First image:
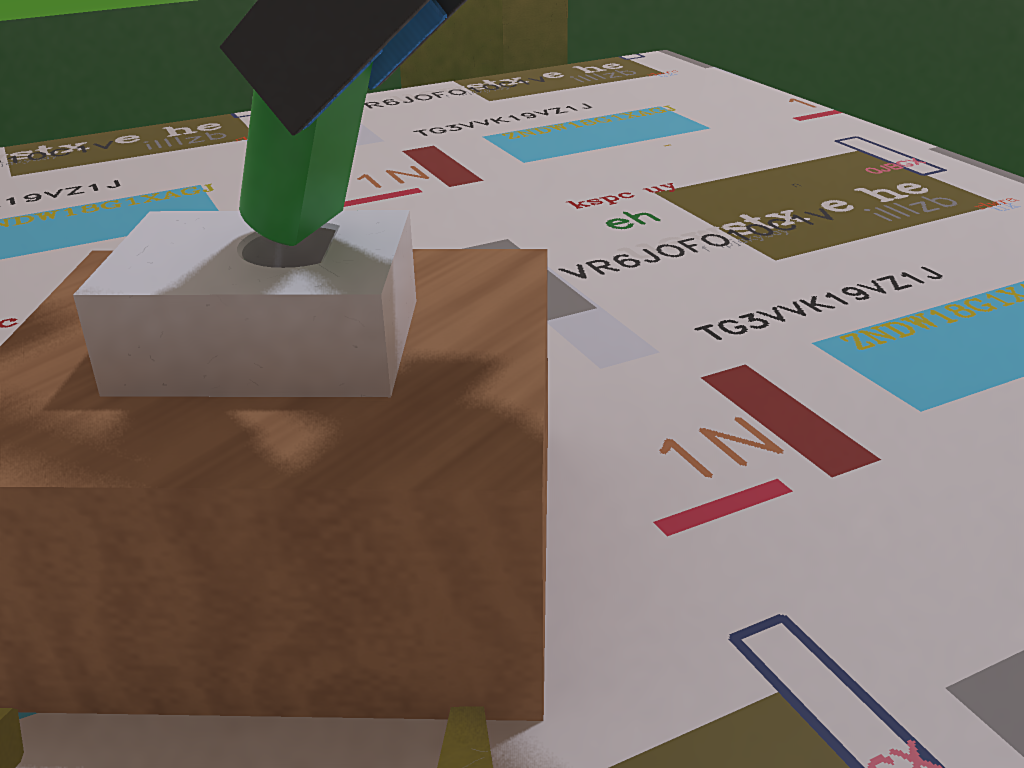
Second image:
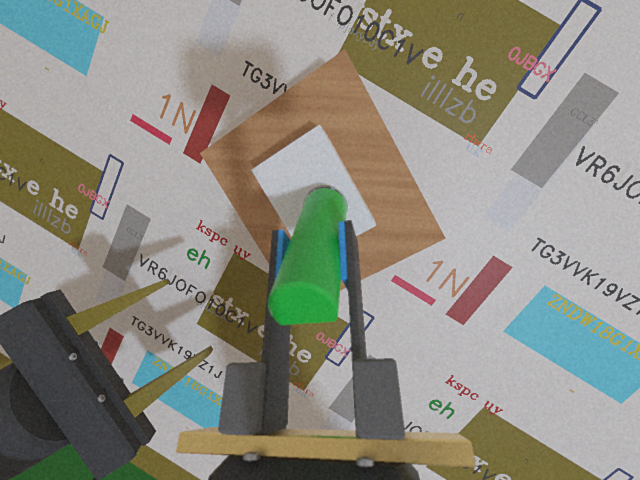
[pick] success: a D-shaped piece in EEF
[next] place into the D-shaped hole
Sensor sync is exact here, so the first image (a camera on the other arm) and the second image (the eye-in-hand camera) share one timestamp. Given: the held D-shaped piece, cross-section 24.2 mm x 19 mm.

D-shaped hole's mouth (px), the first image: (296, 243)
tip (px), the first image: (293, 218)
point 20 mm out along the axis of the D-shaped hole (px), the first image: (284, 158)
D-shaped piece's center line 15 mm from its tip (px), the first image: (302, 161)
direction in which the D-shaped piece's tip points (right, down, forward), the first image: [-0.27, 0.73, 0.63]
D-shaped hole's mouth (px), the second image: (325, 207)
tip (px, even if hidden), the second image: (325, 207)
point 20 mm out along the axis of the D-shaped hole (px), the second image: (320, 212)
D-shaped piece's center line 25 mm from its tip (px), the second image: (320, 229)
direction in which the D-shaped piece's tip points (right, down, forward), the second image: [0.13, -0.53, 0.84]
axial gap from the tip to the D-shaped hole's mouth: 5.5 mm
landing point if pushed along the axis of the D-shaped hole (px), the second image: (326, 206)
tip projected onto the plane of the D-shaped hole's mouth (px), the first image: (296, 241)
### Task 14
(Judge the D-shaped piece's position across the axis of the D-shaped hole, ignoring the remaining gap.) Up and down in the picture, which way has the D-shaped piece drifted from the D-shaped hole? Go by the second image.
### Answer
Up
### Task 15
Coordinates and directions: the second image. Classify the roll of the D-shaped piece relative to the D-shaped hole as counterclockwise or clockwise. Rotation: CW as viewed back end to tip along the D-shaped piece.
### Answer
clockwise
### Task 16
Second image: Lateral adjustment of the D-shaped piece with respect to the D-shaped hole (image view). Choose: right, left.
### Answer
Left
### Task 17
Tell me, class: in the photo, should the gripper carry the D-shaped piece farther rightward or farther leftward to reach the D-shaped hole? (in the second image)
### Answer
It should carry it farther leftward.
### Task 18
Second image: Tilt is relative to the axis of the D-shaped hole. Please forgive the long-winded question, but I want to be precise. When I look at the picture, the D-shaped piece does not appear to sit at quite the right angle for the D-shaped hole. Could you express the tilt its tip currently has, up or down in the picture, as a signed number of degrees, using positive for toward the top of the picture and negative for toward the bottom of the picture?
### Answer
+19°
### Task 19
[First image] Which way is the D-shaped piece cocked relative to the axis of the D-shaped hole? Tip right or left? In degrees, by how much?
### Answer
14° left
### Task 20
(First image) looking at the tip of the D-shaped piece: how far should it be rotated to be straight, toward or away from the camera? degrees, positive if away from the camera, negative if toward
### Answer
-14°
